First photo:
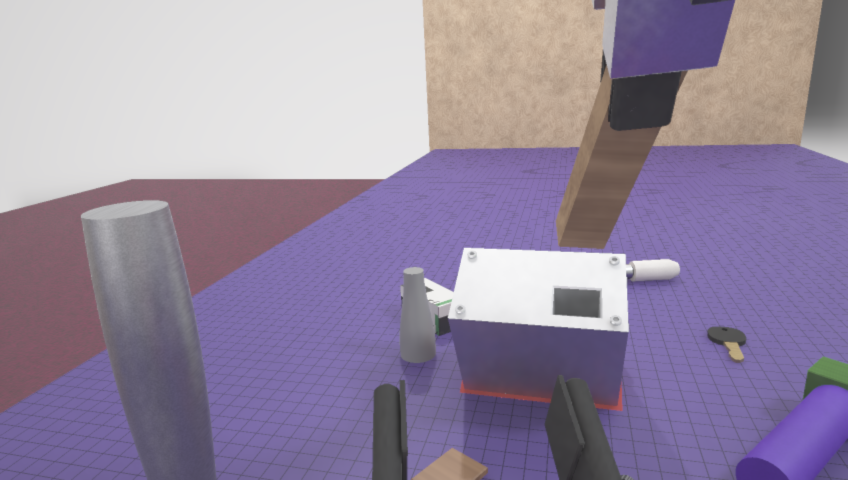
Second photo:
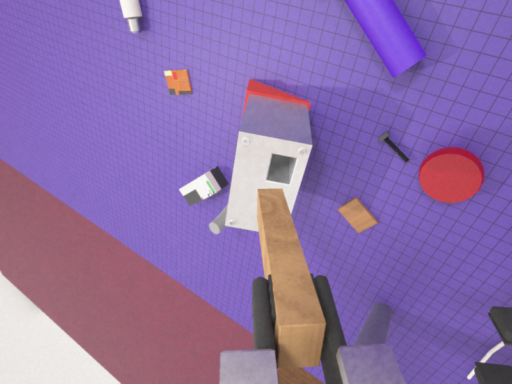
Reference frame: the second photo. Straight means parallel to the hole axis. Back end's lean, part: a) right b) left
a
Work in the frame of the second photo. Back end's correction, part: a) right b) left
b
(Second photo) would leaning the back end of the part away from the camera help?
yes
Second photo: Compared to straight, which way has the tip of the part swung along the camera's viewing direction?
Away from the camera
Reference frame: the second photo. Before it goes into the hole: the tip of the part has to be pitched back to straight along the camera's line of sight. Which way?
Toward the lens
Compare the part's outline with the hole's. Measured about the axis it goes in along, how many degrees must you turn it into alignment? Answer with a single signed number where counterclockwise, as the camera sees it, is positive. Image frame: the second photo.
-9 degrees
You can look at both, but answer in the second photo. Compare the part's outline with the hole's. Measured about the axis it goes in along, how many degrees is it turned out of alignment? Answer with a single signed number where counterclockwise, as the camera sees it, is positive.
+9 degrees
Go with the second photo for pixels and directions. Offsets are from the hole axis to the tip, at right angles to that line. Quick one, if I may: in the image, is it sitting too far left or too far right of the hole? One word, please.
left
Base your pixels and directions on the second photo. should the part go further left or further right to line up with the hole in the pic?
further right
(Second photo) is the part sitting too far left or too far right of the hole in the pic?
too far left
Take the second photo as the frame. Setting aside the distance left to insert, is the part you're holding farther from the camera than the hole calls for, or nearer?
Nearer
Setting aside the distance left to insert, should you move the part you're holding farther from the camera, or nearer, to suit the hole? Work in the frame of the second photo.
Farther
